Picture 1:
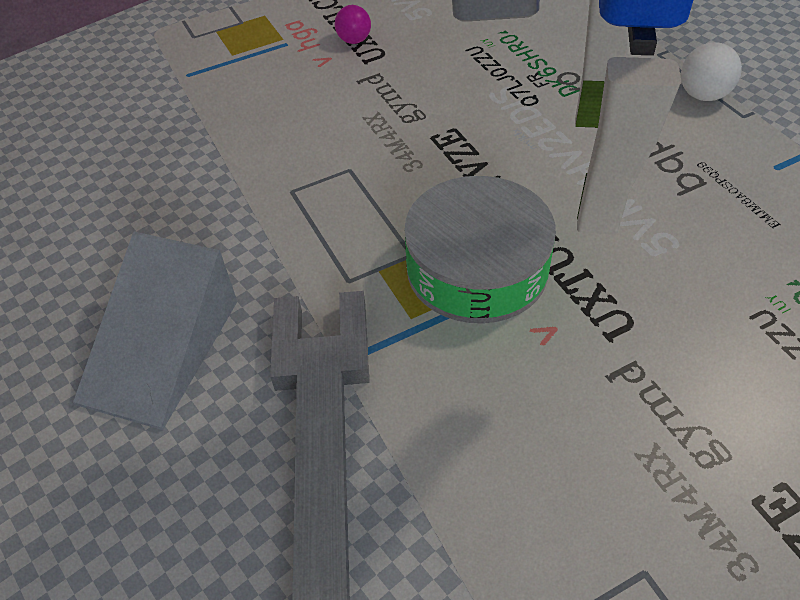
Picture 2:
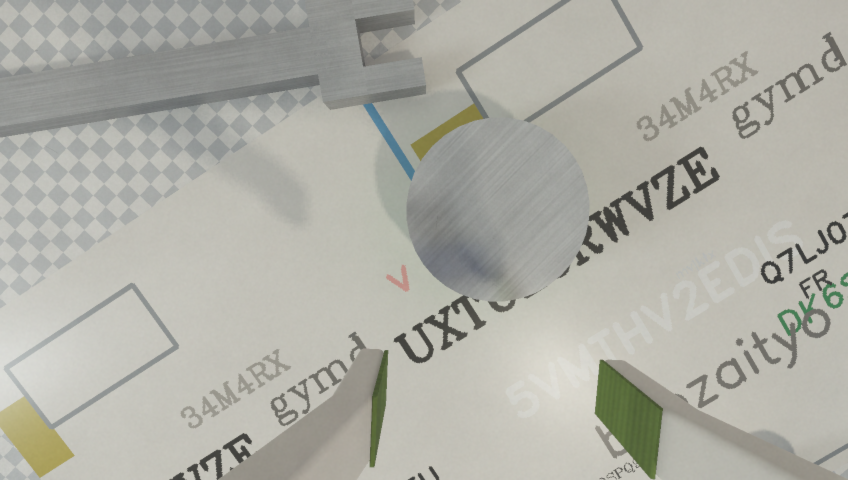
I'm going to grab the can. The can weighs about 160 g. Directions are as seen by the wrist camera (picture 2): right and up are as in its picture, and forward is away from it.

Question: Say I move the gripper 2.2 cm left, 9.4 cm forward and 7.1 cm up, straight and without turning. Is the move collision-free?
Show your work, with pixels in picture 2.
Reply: Path of the gripper's tip: (492, 381) to (424, 197)
Height above the table: 8.9 cm to -1.1 cm
After 6.6 cm, a finger hits the can at (519, 238).
Answer: No.

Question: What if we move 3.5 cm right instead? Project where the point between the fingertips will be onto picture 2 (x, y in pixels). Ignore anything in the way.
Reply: (601, 381)

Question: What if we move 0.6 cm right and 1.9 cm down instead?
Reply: (511, 440)
